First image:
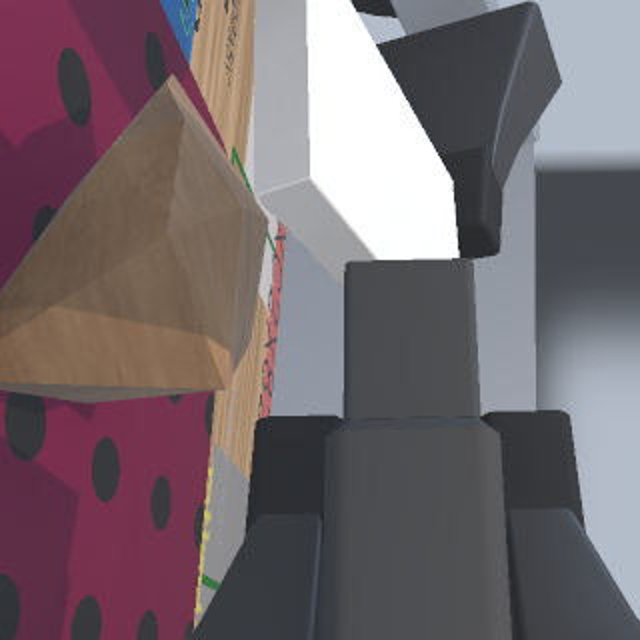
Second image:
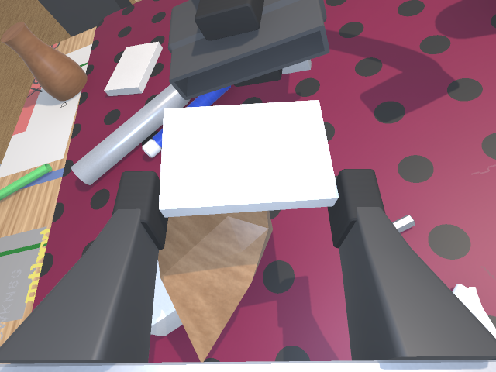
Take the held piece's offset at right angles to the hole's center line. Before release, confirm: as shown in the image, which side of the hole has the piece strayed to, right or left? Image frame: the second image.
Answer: Left
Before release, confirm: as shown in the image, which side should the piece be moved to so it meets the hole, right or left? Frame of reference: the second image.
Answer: Right
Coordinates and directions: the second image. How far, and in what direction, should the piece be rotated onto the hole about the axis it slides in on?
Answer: 21.6 degrees counterclockwise
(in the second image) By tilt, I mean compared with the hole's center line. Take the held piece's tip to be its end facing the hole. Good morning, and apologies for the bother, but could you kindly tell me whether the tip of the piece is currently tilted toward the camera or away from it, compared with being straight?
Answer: Toward
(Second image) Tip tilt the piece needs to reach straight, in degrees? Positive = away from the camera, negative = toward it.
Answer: +1.7°
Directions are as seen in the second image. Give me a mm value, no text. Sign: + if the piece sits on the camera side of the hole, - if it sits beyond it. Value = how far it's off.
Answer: -5
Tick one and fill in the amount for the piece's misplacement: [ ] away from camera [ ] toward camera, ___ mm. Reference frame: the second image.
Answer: Away from camera, 5 mm
